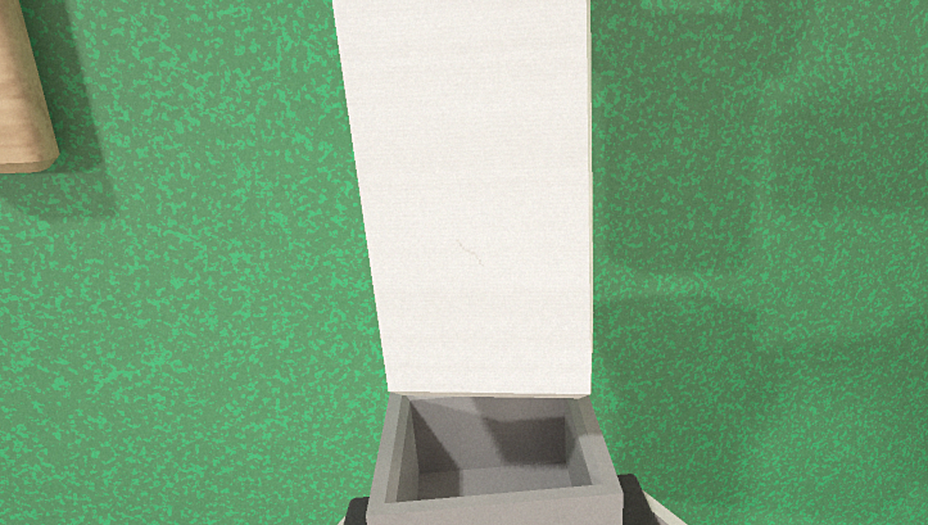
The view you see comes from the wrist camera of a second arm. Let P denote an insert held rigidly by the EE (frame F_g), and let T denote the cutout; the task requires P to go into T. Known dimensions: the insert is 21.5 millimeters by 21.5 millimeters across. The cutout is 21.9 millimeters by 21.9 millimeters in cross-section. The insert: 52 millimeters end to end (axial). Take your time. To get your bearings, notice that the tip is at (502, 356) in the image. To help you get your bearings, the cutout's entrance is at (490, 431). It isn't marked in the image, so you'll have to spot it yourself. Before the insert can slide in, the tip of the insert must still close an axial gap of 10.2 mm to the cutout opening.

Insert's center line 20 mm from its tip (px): (491, 192)
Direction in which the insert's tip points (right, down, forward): [0.05, 0.93, 0.38]
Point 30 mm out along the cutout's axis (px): (472, 196)
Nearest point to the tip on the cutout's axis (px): (485, 360)
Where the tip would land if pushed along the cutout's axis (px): (506, 427)

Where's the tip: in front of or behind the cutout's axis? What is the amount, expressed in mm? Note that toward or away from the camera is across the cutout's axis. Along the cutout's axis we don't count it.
0.6 mm behind

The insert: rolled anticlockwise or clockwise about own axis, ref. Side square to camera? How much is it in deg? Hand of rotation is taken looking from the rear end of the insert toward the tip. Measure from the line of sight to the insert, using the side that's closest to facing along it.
10° clockwise

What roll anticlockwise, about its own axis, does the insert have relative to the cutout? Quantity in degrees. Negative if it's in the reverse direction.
-11

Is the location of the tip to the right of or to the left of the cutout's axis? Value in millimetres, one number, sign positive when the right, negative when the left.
2.1

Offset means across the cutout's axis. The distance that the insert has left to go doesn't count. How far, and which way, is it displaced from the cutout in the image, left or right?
2.1 mm right
